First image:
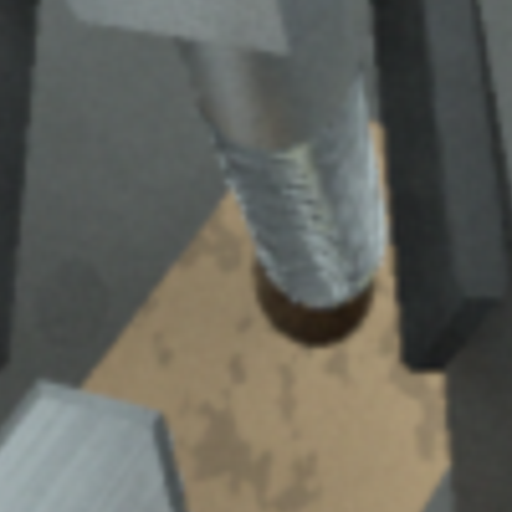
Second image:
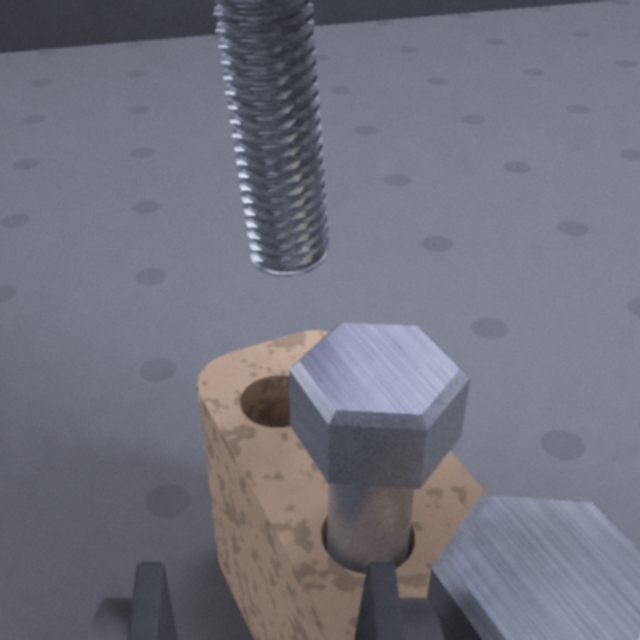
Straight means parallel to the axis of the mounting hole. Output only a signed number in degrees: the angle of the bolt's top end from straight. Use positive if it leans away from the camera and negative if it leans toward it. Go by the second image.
-4

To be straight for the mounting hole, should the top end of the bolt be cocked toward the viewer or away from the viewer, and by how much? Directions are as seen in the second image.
Away from the viewer, 4°

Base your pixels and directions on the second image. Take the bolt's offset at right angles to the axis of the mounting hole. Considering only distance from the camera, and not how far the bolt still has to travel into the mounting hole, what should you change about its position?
Move it farther from the camera

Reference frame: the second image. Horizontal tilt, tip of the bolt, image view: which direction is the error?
Right

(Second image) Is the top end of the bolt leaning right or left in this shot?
Left.

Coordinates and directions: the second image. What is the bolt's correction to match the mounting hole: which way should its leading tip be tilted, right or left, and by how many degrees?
Left, 4 degrees

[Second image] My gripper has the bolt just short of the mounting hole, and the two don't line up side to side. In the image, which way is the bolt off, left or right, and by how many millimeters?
Right, 2.5 mm

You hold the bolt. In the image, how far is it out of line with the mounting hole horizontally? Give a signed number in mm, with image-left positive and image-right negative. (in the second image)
-2.5 mm

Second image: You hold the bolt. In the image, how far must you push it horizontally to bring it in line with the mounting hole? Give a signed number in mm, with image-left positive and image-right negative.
+2.5 mm
